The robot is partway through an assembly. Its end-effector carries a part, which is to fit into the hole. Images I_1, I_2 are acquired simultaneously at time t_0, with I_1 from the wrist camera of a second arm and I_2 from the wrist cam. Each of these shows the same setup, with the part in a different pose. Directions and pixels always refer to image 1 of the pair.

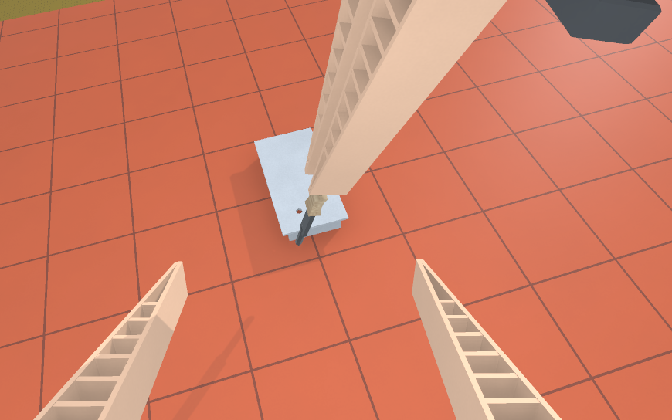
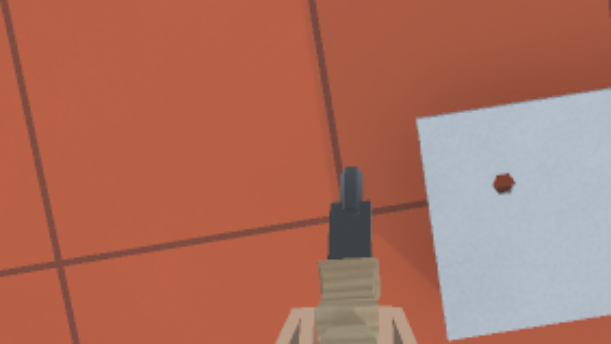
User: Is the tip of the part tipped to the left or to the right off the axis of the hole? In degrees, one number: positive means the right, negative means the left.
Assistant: -16
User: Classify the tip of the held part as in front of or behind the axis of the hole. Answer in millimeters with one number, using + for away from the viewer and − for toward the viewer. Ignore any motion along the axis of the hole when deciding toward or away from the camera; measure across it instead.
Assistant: -26
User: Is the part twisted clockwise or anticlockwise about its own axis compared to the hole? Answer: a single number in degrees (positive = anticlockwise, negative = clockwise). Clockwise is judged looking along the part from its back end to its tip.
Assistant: -4

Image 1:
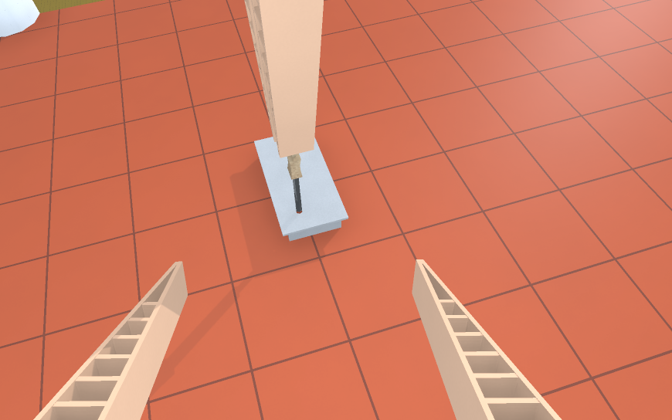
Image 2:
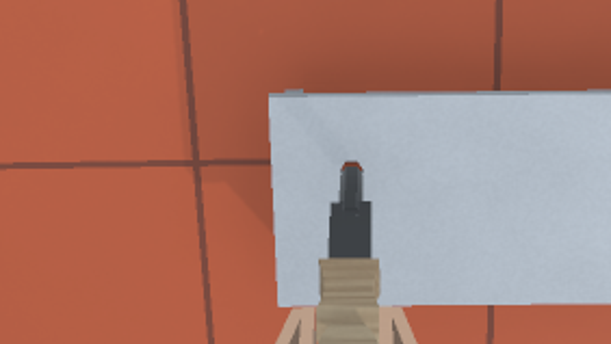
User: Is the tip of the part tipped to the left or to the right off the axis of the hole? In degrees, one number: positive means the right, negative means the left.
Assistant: 0
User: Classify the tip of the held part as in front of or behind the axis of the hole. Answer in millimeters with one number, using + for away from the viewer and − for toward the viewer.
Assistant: 0
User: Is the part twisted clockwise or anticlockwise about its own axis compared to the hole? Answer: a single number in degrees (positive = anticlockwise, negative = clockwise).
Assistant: 0

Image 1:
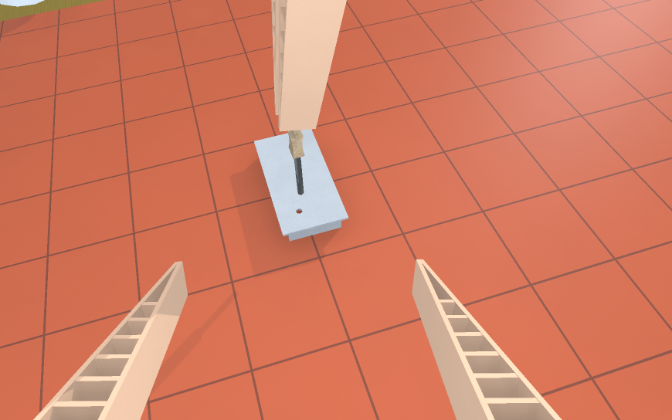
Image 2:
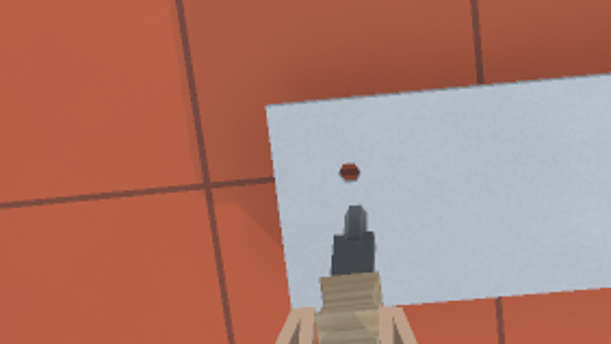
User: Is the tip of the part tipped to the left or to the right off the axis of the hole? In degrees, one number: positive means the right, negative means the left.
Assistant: 0
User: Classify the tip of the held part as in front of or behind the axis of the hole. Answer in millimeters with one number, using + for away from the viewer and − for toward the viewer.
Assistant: +2
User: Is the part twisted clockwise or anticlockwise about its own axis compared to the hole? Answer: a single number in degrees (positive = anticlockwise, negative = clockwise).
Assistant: +1

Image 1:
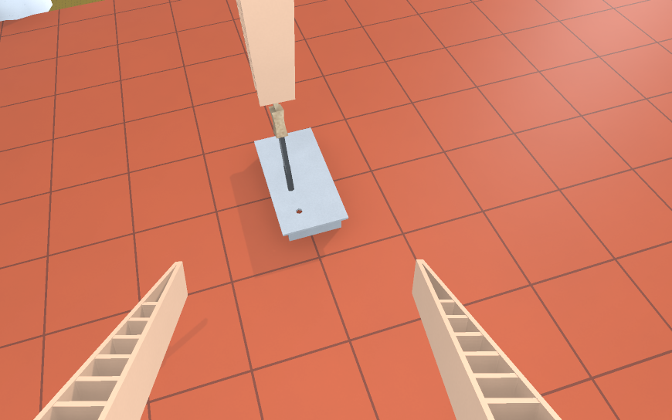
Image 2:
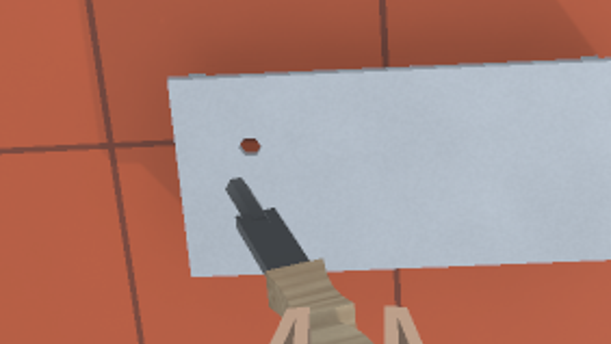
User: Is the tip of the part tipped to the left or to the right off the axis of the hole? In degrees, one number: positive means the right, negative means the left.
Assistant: +3
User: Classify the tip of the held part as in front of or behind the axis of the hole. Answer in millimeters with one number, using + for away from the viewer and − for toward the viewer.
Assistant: -1
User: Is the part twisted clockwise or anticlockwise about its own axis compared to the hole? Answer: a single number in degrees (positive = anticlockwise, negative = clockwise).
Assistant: +1

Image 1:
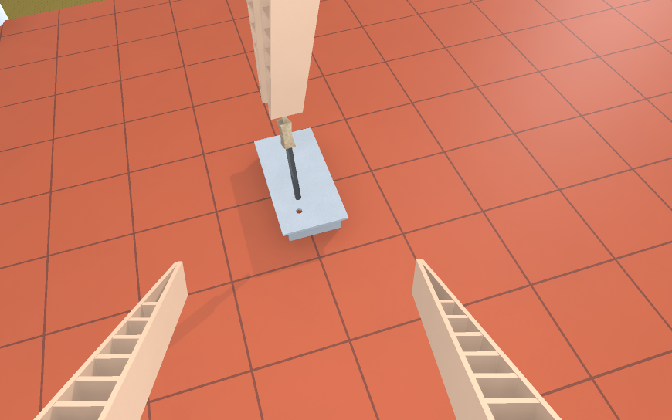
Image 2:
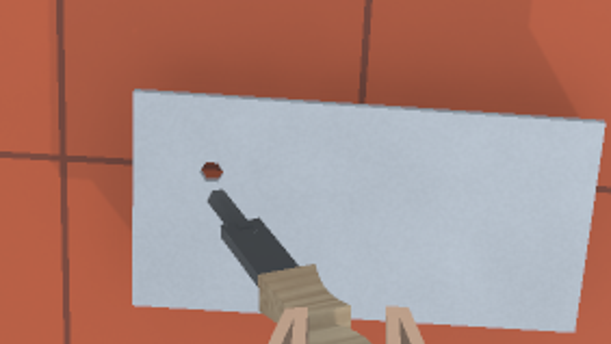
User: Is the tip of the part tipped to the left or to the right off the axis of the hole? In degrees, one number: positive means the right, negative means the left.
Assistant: +4
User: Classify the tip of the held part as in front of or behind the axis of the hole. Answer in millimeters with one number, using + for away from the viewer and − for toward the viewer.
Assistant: +2
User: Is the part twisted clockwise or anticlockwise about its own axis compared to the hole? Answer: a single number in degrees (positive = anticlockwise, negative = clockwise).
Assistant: +5

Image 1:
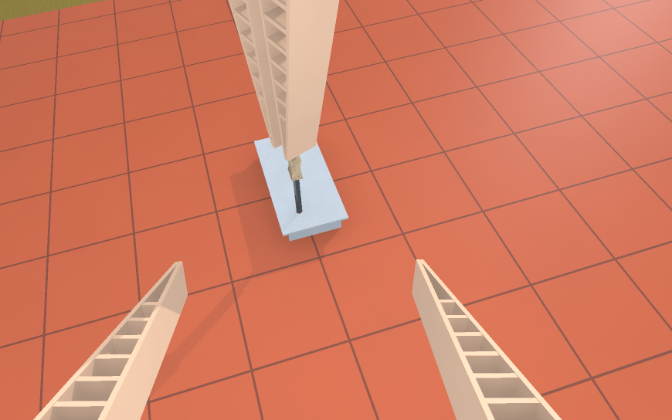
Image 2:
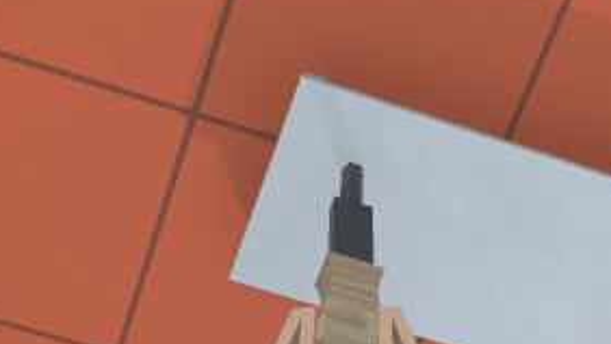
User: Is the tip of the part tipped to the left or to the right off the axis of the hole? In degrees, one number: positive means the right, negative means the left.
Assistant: 0
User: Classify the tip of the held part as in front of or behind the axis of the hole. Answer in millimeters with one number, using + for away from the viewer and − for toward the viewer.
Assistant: 0
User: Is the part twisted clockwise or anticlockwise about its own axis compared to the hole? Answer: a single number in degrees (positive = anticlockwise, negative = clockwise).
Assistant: 0
